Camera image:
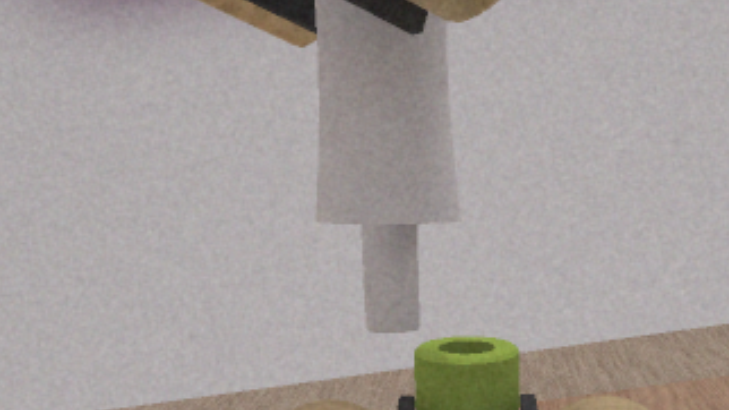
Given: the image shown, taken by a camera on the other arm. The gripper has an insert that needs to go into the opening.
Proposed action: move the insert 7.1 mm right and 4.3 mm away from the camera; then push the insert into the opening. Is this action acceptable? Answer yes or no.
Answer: No. Swing the insert's back end 3° towards the camera, pivoting on its tip. Then make that move, and push it straight in.

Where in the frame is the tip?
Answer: [393, 329]

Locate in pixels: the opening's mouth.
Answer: [466, 347]

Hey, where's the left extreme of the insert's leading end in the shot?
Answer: [365, 329]

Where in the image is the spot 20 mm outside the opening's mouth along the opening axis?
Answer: [462, 131]

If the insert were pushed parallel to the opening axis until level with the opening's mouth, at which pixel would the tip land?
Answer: [394, 359]

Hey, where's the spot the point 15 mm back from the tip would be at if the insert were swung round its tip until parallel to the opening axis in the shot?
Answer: [384, 158]
